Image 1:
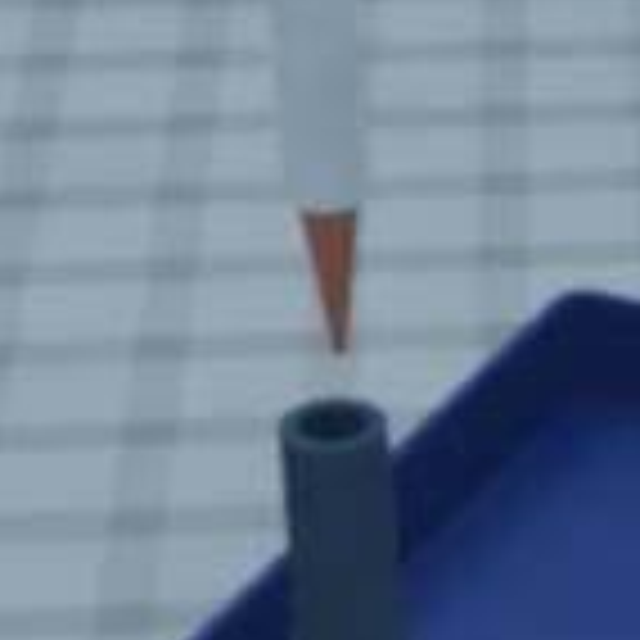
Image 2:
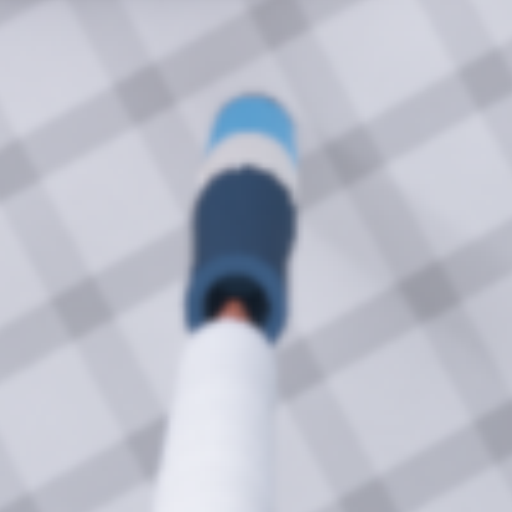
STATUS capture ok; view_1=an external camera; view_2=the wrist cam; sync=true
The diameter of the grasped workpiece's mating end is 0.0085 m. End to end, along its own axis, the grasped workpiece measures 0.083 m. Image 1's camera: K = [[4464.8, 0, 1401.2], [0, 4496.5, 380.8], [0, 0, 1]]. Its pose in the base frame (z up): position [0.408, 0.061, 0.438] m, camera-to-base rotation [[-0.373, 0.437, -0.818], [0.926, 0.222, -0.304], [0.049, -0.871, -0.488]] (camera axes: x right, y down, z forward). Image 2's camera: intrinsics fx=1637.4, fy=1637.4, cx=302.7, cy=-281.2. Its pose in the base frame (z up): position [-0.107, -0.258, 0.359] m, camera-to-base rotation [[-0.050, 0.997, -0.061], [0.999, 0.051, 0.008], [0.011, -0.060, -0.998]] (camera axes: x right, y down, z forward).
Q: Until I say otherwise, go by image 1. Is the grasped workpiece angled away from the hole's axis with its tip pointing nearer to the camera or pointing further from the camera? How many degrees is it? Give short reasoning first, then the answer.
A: If it were straight, the grasped workpiece would be seen about 61° from end-on
It's seen about 61° from end-on
Its tail end leans 61 - 61 = 0°
So: 0°
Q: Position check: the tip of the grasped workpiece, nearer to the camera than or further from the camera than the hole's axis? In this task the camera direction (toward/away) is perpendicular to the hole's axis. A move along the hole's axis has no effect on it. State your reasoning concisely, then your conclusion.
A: Image 1: tip at x=340, y=352, hole at x=332, y=424
Image 2: tip at x=234, y=307, hole at x=235, y=308
Let g be the gap along the axis, d the offset away from image 1's camera, and s the offset to the right in image 1
s ≈ 1.7 mm
In image 1 it looks 9.6 mm out along the axis: 0.87 g + 0.49 d = 9.6
In image 2 it looks -0.1 mm out along the axis: 0.28 g - 0.75 d - 0.6 s = -0.1
Solving: g = 9.7 mm, d = 2.4 mm
So: further
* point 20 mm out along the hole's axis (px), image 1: x=322, y=295
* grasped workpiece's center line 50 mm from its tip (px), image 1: x=314, y=19
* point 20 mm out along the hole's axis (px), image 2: x=231, y=355
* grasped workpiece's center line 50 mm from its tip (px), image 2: x=219, y=451
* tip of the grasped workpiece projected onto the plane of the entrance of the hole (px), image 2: x=236, y=286
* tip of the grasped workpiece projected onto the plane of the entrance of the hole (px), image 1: x=344, y=414
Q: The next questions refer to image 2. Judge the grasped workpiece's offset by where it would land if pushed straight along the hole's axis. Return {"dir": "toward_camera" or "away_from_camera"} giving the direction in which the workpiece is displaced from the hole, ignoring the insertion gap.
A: {"dir": "toward_camera"}
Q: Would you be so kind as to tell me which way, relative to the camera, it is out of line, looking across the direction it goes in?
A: Toward the camera
